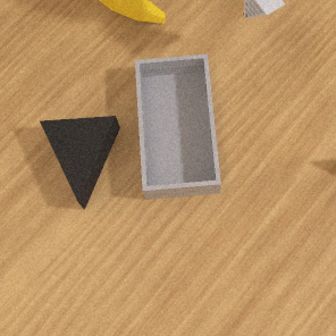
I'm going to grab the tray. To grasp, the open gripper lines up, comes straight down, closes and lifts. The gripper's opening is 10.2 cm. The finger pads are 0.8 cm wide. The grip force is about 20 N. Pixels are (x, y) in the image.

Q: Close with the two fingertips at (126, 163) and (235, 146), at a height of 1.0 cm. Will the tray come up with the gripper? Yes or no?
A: Yes
